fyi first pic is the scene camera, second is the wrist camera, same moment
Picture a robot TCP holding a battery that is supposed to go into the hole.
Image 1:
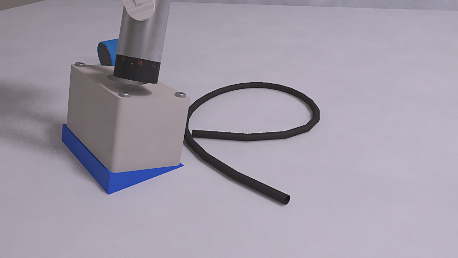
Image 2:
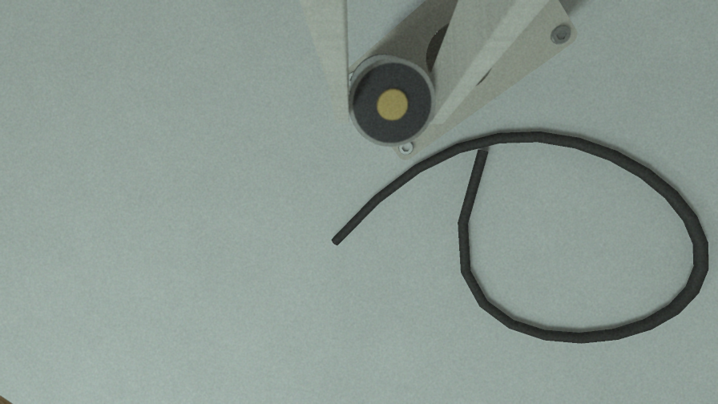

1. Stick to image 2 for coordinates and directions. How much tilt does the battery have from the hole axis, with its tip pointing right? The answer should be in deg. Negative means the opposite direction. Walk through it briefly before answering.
Tip at (381, 87)
50 mm back along its center line: (392, 104)
If it were straight, that would be at (363, 104)
The difference has a component of 28.8 px right
At about 3.34 px/mm, that's 28.8 / 3.34 = 8.6 mm
Its back end leans asin(8.6 / 50) = 10° that way, so its tip points left
Answer: -10

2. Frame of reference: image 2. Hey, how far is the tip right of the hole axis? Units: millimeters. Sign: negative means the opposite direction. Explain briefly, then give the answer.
Tip at (381, 87), hole at (459, 56)
Gap along the axis ≈ 7.4 mm
Pushed straight in, it lands at (383, 85)
Its miss has a component of 75.2 px left
Scale that way ≈ 2.39 px/mm
Offset = 75.2 / 2.39 = 31.5 mm
Answer: -31.5

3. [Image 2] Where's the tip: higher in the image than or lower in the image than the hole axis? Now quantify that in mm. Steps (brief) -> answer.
Tip at (381, 87), hole at (459, 56)
Gap along the axis ≈ 7.4 mm
Pushed straight in, it lands at (383, 85)
Its miss has a component of 29.5 px down in the image
Scale that way ≈ 2.5 px/mm
Offset = 29.5 / 2.5 = 11.8 mm
Answer: 11.8 mm lower

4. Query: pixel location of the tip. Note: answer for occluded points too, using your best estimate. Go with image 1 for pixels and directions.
(135, 80)

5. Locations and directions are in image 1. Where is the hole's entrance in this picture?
(127, 79)

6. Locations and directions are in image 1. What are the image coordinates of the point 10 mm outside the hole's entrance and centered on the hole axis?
(129, 64)

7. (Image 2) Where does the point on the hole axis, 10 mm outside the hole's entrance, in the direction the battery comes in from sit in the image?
(462, 57)

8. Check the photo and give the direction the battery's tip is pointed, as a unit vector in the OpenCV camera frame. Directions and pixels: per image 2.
[-0.01, -0.38, 0.93]

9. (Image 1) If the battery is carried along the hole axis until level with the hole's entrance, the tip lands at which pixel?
(133, 92)
